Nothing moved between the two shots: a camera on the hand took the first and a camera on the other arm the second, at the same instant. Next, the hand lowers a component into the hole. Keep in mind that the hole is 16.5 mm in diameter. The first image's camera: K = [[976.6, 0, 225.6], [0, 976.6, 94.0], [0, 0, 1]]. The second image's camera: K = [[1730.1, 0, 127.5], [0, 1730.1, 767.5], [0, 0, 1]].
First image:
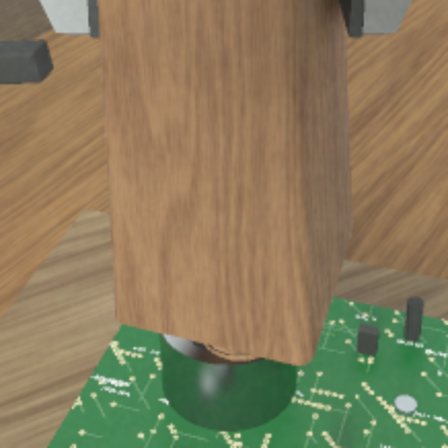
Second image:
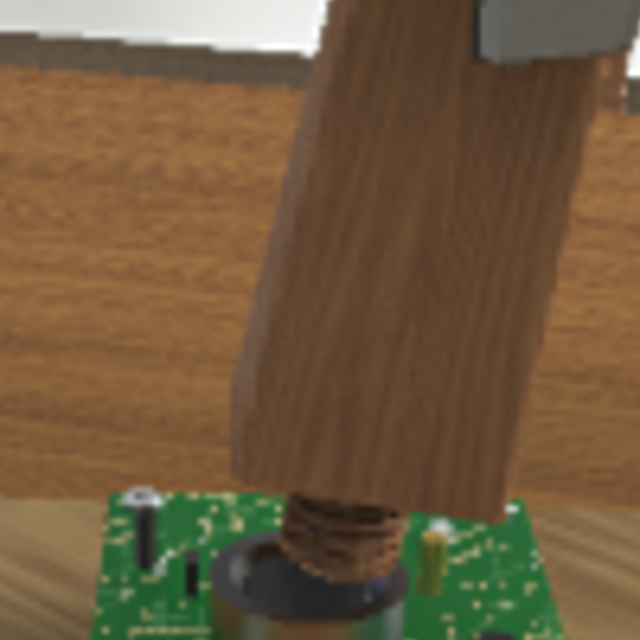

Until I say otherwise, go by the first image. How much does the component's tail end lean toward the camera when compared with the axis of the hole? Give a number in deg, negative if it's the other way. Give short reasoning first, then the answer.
Leading end at (241, 326)
50 mm back along its center line: (231, 100)
If it were straight, that would be at (241, 75)
The difference has a component of 22.7 px toward the camera
At about 3.26 px/mm, that's 22.7 / 3.26 = 7.0 mm
Its tail end leans asin(7.0 / 50) = 8° that way, so its leading end points away from the camera
Answer: 8
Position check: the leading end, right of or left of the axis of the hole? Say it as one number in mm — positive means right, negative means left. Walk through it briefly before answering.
Leading end at (241, 326), hole at (228, 314)
Gap along the axis ≈ 1.2 mm
Pushed straight in, it lands at (241, 331)
Its miss has a component of 12.8 px right
Scale that way ≈ 5.61 px/mm
Offset = 12.8 / 5.61 = 2.3 mm
Answer: 2.3
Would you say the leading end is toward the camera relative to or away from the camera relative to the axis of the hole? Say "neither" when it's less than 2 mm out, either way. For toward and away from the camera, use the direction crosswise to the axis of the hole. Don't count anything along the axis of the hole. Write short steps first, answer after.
The first image: leading end at (241, 326), hole at (228, 314)
The second image: leading end at (336, 553), hole at (308, 574)
Let g be the gap along the axis, d the offset away from the first image's camera, and s the offset to the right in the first image
s ≈ 2.3 mm
In the first image it looks -2.2 mm out along the axis: 0.75 g + 0.67 d - 0.01 s = -2.2
In the second image it looks 2.9 mm out along the axis: 0.88 g - 0.18 d + 0.45 s = 2.9
Solving: g = 1.2 mm, d = -4.6 mm
Answer: Toward
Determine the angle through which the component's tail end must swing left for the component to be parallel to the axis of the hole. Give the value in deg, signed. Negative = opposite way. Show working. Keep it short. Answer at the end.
Leading end at (241, 326)
50 mm back along its center line: (231, 100)
If it were straight, that would be at (241, 75)
The difference has a component of 10.6 px left
At about 6.77 px/mm, that's 10.6 / 6.77 = 1.6 mm
Its tail end leans asin(1.6 / 50) = 2° that way, so its leading end points right
Answer: -2
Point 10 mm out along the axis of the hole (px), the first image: (228, 270)
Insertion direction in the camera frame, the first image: [0.01, 0.87, 0.49]
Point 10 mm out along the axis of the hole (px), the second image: (313, 503)
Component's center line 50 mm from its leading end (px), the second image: (429, 158)
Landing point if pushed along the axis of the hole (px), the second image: (335, 561)
